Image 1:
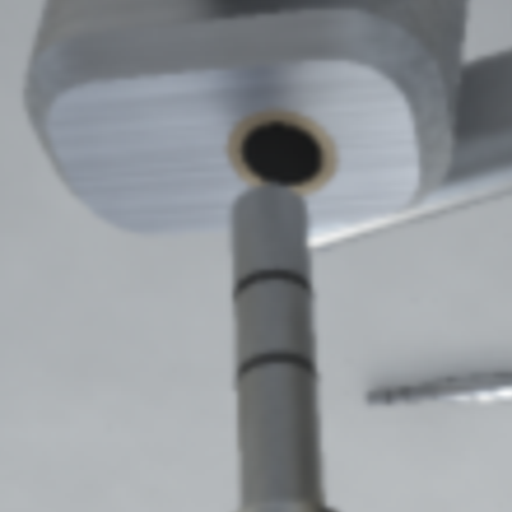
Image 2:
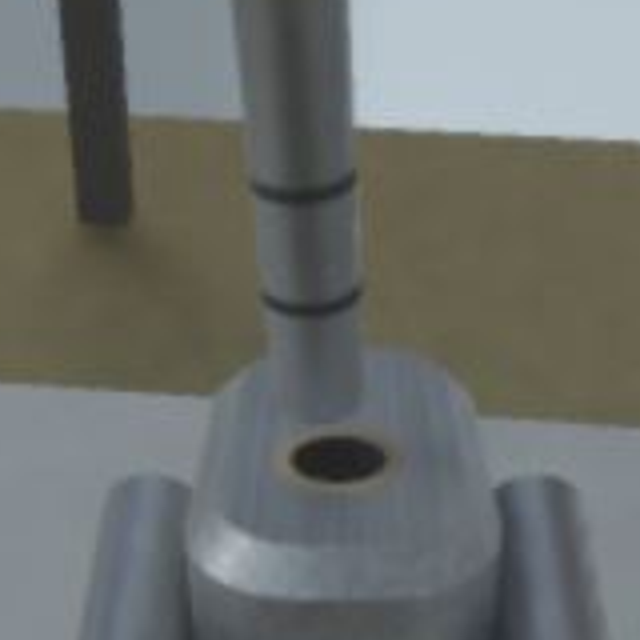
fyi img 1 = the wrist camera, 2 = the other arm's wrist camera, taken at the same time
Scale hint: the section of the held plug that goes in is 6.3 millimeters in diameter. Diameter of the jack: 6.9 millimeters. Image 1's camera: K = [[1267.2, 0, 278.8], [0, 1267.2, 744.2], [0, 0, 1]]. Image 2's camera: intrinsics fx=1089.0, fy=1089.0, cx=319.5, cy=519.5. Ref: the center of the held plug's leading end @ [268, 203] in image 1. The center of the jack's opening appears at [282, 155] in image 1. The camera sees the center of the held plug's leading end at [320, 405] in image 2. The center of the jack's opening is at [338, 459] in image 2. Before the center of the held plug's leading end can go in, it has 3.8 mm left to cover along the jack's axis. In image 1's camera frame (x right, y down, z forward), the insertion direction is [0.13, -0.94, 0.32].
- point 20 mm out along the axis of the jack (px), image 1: [248, 361]
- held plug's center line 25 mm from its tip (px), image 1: [281, 473]
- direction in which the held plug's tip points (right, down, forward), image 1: [-0.04, -0.95, 0.32]
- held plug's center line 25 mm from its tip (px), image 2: [292, 32]
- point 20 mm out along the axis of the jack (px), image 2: [338, 172]
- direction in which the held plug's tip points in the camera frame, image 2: [0.06, 0.74, 0.67]
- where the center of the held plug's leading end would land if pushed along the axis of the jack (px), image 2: [321, 452]
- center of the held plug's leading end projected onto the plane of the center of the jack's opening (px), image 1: [274, 167]

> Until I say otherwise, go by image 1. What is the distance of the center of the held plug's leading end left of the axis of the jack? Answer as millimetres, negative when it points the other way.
0.5

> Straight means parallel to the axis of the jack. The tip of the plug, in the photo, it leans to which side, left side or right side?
left

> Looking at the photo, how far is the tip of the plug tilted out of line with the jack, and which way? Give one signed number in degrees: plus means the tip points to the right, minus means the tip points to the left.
-10°

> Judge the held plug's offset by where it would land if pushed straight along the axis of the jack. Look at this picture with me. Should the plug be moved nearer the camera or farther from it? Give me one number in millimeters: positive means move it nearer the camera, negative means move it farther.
+1.5 mm

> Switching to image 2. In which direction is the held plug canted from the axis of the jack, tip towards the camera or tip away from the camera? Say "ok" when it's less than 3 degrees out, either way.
away

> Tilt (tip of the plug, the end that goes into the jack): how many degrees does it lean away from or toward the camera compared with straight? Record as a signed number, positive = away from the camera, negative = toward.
10°
